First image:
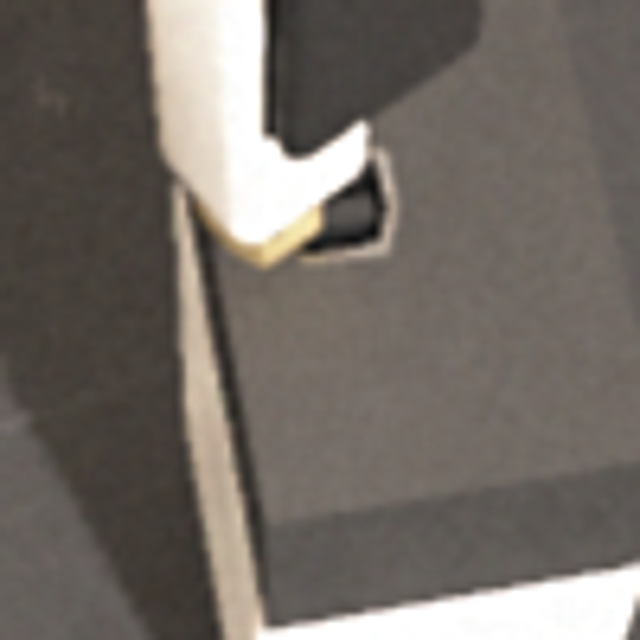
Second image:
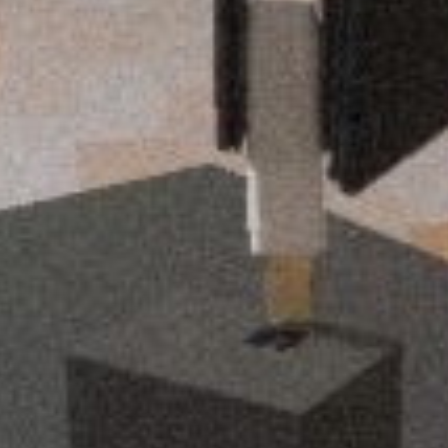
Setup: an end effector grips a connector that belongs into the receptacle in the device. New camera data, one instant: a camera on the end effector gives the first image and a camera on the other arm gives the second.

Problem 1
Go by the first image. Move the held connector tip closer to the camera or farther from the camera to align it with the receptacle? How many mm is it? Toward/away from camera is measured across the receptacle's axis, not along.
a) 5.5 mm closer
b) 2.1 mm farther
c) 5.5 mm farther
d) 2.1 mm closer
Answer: b
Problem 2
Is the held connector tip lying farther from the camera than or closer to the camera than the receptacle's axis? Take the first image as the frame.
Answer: Closer
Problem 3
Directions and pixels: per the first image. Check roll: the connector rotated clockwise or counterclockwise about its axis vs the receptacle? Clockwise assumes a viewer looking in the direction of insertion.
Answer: Counterclockwise
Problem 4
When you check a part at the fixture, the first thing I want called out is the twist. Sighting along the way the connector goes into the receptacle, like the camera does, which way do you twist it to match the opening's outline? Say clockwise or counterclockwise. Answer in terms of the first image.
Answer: clockwise
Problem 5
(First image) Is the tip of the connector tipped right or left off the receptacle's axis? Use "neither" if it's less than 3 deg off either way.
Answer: neither
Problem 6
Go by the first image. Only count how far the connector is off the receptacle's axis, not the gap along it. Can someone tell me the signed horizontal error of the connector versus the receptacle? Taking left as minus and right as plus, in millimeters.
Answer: -5.7 mm
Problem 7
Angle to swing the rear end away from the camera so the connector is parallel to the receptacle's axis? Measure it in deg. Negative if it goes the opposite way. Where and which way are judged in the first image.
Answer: 3
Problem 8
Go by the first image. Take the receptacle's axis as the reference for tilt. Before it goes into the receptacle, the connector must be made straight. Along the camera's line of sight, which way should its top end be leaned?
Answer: Away from the camera
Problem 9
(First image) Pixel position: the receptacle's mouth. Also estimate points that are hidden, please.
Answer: [334, 207]
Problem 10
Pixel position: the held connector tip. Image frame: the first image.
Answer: [263, 216]
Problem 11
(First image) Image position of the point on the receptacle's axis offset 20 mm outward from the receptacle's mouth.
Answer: [340, 88]
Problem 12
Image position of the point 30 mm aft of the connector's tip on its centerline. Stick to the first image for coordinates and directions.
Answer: [259, 45]
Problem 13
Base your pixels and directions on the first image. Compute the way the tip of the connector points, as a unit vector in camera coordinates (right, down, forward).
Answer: [-0.04, 0.40, 0.92]
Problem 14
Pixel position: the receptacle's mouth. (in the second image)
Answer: [276, 339]
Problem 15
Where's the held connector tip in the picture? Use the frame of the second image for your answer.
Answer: [290, 313]
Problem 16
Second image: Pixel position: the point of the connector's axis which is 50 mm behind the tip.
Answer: [283, 18]
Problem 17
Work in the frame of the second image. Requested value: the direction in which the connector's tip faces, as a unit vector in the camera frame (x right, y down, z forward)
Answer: [0.01, 0.96, 0.28]
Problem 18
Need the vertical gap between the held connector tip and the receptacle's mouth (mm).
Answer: 2.3 mm
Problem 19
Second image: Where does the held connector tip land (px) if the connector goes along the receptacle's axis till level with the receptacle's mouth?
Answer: [290, 325]
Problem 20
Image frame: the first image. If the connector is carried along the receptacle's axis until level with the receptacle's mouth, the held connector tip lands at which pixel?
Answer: [263, 229]
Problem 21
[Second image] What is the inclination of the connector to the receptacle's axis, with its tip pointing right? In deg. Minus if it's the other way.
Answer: 1
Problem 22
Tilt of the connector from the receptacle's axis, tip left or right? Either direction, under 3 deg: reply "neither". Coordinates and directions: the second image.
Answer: neither
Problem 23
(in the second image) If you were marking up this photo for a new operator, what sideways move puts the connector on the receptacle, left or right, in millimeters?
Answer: Left, 2.4 mm
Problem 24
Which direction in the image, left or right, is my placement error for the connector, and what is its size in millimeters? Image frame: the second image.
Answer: Right, 2.4 mm
